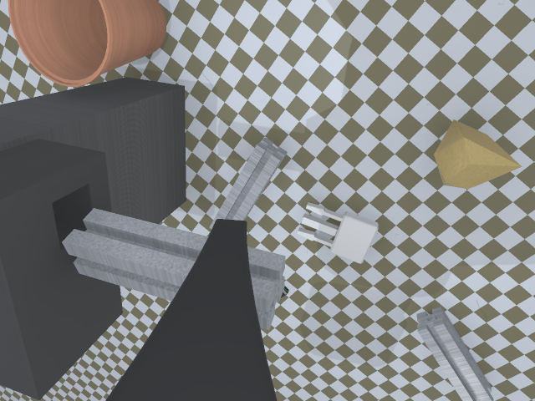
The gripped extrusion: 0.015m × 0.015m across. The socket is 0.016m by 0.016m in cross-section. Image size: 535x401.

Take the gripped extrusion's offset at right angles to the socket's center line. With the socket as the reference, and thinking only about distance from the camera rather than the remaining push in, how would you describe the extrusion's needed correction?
Closer to the camera
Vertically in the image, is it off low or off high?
Low
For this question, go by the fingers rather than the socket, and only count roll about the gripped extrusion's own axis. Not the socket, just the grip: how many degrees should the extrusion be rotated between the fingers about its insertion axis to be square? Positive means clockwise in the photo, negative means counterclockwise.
17°
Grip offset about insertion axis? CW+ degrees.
-17°
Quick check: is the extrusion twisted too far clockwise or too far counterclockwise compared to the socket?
counterclockwise
